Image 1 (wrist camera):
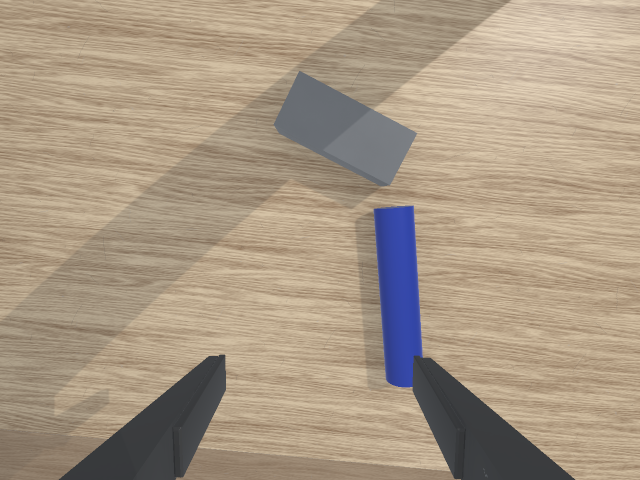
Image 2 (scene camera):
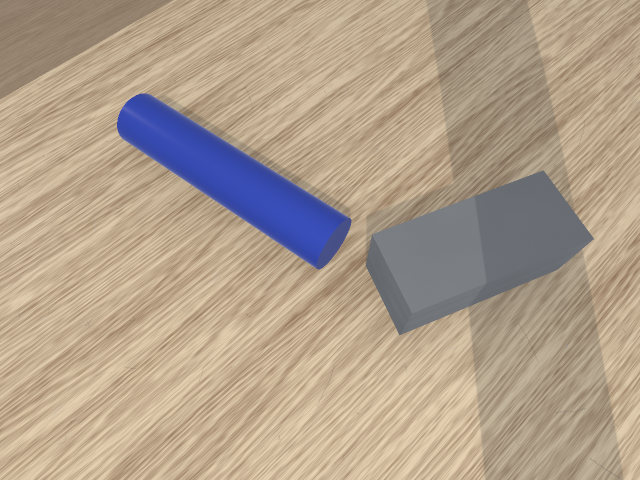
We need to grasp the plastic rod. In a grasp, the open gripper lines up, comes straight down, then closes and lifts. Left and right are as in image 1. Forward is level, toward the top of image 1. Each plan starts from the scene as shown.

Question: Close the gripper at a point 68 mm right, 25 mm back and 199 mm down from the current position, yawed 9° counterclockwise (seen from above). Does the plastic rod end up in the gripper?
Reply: Yes

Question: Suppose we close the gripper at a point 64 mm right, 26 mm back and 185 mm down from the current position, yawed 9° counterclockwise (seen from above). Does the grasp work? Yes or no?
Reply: No

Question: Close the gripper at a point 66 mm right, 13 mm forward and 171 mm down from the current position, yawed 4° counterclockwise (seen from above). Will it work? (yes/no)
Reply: no

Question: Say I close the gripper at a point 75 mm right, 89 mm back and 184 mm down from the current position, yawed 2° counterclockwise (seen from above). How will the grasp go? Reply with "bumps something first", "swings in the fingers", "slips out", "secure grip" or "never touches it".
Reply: slips out

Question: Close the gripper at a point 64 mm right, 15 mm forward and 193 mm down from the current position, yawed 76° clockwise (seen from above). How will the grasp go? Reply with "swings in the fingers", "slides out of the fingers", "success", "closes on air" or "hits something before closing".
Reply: hits something before closing

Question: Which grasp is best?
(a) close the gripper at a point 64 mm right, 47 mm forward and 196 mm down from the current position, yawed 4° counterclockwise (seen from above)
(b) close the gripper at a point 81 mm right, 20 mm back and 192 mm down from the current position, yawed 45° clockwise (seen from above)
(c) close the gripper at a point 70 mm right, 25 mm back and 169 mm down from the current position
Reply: (a)

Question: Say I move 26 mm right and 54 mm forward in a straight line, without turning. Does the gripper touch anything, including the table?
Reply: No

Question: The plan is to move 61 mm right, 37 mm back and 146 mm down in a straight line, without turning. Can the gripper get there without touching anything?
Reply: Yes
